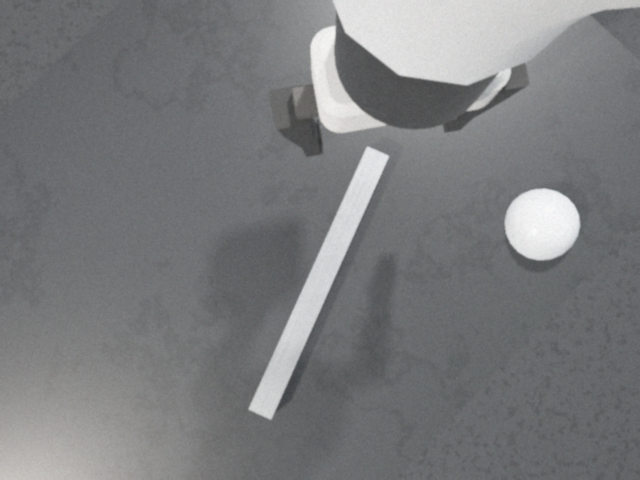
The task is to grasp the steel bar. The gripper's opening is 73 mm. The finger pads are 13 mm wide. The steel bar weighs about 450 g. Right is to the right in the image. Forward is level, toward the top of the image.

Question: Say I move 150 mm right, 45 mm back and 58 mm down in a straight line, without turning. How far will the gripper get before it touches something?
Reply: All the way
